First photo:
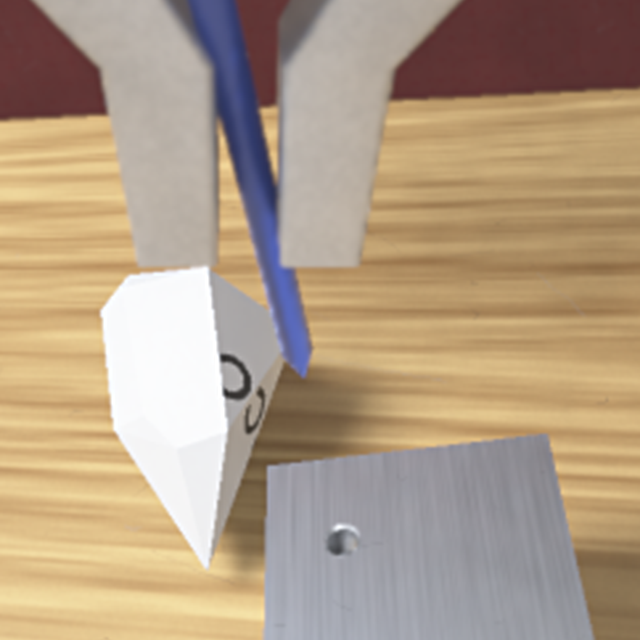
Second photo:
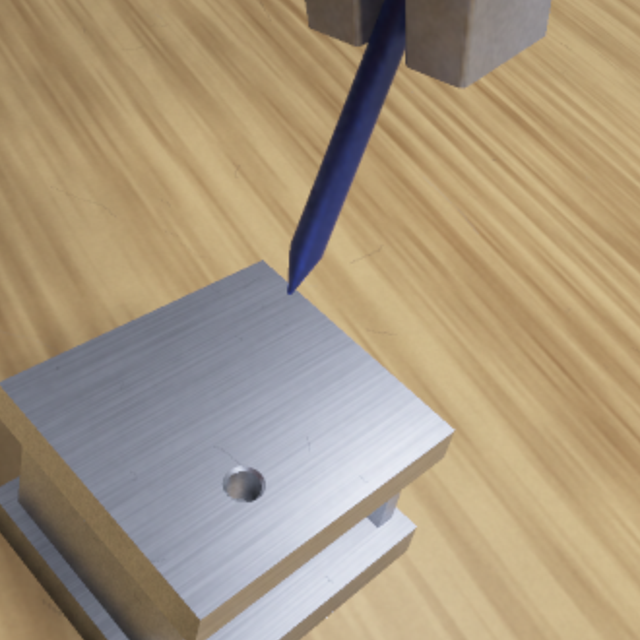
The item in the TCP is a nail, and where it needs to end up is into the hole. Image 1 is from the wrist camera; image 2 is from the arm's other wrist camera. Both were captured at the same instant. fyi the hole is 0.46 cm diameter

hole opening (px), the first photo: (341, 540)
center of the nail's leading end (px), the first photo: (303, 374)
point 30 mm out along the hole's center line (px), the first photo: (304, 391)
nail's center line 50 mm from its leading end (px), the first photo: (227, 66)
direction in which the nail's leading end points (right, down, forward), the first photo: [0.15, 0.57, 0.81]
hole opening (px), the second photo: (244, 484)
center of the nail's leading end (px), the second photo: (289, 293)
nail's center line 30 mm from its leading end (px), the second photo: (385, 49)
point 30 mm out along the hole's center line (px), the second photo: (288, 310)
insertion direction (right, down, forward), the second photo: [-0.26, 0.82, 0.51]
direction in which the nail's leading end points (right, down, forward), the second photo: [-0.37, 0.87, 0.32]
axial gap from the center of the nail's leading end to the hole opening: 32.5 mm
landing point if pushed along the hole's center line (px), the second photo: (241, 483)
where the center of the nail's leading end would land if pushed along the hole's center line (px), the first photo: (343, 538)
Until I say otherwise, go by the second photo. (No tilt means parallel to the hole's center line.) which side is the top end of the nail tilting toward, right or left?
right
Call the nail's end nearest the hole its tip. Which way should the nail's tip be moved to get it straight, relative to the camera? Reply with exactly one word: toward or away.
away
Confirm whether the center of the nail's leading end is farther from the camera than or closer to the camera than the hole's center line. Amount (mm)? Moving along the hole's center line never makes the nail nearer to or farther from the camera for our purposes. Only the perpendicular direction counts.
0.0 mm
